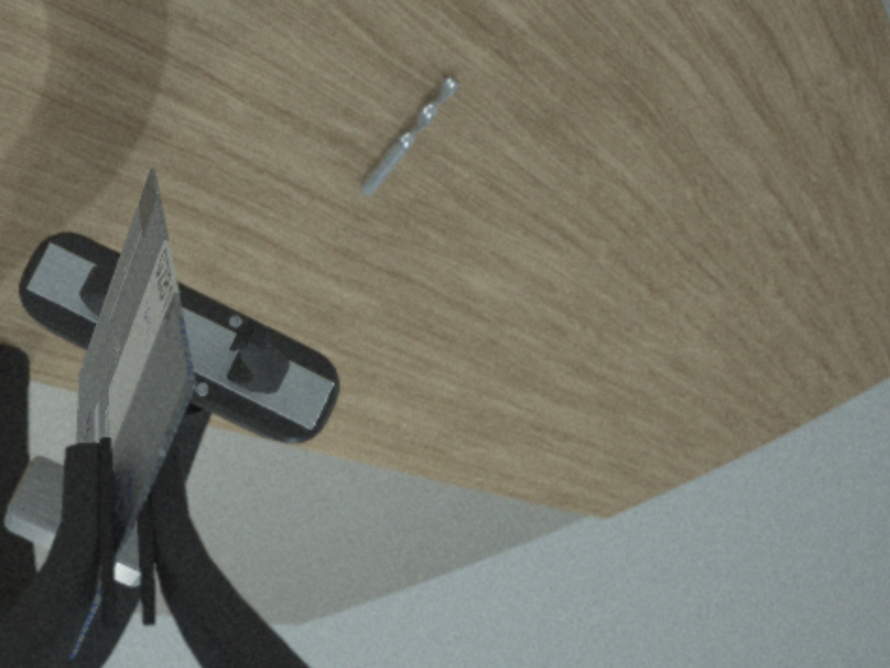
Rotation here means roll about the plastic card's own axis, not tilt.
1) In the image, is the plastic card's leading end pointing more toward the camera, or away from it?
Away

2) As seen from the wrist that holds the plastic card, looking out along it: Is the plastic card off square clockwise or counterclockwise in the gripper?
Clockwise

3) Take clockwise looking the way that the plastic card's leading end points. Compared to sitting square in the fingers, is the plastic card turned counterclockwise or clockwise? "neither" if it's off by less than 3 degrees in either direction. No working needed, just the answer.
Clockwise
